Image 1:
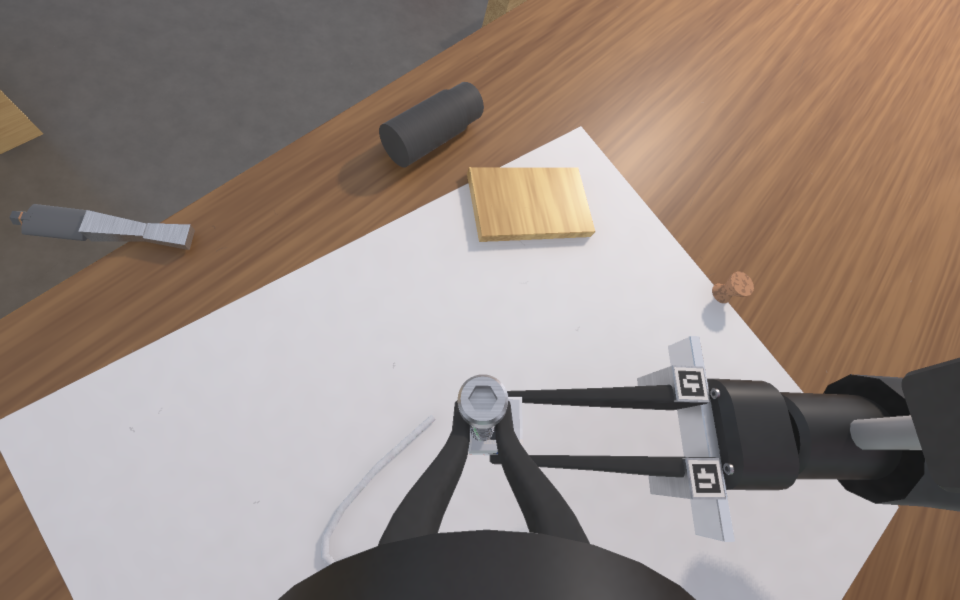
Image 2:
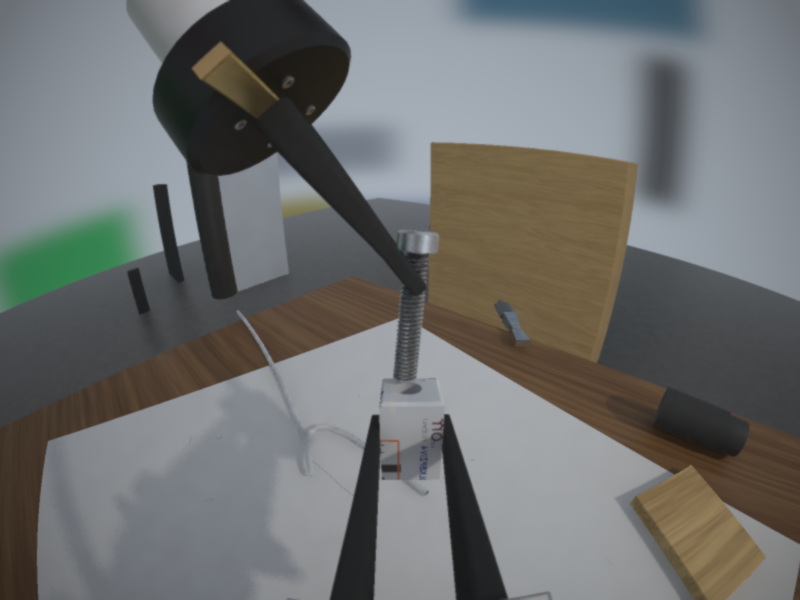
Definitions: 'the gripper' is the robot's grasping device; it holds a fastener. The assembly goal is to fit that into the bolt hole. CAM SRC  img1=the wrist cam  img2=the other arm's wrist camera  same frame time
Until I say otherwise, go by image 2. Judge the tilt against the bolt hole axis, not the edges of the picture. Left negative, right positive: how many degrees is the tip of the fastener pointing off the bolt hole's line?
-5°
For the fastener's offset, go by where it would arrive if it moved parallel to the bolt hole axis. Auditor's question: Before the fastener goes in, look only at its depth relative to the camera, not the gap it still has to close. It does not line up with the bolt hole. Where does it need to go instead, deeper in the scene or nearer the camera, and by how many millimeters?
Nearer the camera, 4.9 mm
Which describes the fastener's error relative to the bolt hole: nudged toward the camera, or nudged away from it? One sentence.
It's nudged away from the camera.
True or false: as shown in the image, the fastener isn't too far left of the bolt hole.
False
